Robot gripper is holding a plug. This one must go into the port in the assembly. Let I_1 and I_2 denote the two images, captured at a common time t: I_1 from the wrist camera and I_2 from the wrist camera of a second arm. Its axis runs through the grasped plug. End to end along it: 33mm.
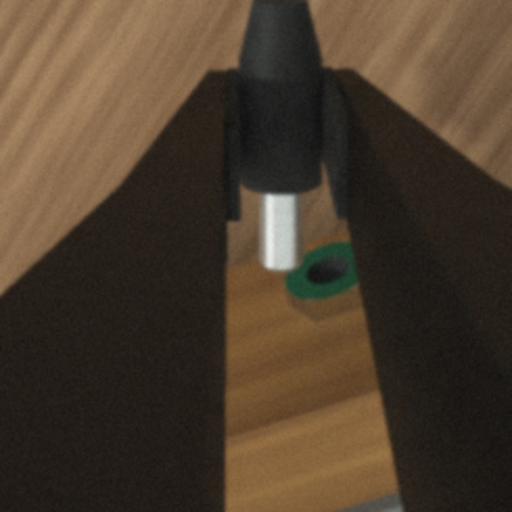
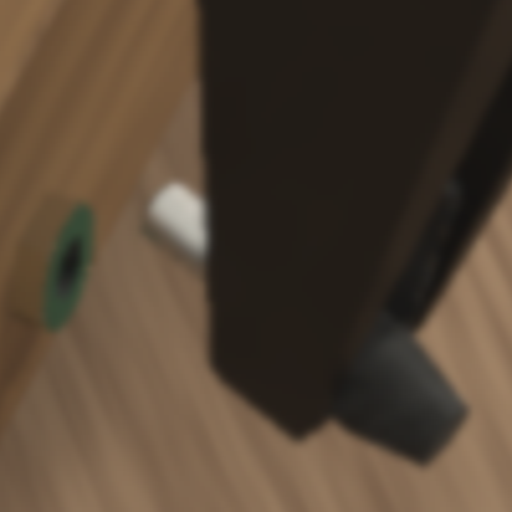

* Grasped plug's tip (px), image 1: (281, 266)
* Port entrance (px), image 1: (328, 269)
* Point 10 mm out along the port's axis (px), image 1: (304, 206)
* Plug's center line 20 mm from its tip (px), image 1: (280, 109)
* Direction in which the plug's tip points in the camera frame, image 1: [0.01, 0.98, 0.19]
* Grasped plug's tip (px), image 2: (154, 204)
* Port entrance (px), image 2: (69, 268)
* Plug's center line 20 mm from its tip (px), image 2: (327, 343)
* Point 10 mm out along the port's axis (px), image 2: (171, 300)
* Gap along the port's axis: 6.8 mm
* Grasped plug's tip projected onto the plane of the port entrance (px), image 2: (83, 183)
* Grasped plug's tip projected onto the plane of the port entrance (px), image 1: (299, 310)

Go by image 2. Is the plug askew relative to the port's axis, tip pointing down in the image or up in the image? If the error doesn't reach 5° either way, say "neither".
Up

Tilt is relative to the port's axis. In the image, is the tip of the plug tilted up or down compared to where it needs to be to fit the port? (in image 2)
up

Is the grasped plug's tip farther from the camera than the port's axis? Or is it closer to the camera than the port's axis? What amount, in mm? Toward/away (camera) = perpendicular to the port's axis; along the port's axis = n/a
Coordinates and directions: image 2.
2.3 mm closer

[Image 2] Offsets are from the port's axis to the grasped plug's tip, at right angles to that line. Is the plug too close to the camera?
Yes.

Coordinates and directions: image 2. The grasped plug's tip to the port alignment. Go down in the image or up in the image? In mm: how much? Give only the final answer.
7.5 mm down

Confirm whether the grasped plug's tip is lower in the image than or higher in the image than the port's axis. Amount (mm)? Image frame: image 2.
7.5 mm higher

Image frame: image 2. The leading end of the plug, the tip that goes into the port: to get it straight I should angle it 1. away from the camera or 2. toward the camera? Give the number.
2

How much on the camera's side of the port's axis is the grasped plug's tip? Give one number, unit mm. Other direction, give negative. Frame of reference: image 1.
5.8
